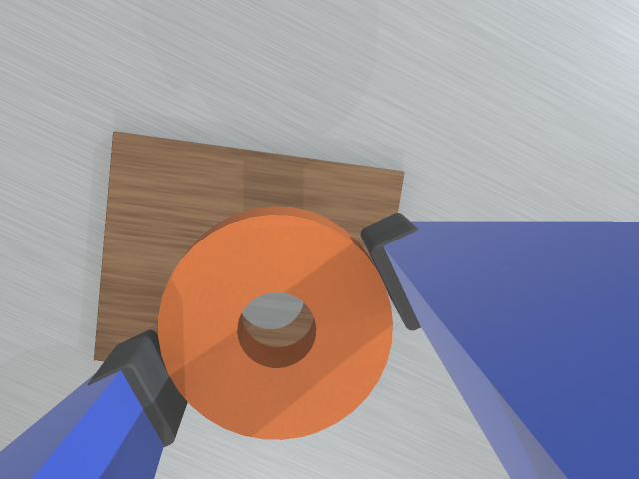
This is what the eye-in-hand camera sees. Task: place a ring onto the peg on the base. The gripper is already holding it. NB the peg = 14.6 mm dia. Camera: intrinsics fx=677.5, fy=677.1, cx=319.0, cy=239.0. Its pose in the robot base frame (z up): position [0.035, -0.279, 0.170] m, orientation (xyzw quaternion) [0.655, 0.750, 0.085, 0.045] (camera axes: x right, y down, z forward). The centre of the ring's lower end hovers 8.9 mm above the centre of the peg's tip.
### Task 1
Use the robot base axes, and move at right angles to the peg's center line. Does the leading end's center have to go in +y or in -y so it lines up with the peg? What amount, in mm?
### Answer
1.8 mm -y
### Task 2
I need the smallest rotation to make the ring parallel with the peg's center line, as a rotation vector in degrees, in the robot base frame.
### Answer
[0, 0, 0]
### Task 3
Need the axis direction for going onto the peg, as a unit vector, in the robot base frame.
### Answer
[0.00, 0.00, -1.00]
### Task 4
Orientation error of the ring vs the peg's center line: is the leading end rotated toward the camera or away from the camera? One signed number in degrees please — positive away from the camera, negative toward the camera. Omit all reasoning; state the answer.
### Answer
0
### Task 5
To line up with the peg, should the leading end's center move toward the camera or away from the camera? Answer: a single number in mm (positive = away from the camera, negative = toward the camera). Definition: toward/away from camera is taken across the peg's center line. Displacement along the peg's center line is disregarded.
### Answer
-0.6
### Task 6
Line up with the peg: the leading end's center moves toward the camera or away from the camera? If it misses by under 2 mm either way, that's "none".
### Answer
none
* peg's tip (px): (270, 297)
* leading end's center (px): (277, 312)
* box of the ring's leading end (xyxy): [168, 205, 384, 413]
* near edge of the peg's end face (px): (272, 265)
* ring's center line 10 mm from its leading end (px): (276, 327)
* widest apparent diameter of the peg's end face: 66 px
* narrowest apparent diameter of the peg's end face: 63 px
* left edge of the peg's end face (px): (237, 295)
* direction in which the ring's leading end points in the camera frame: [-0.04, -0.19, 0.98]
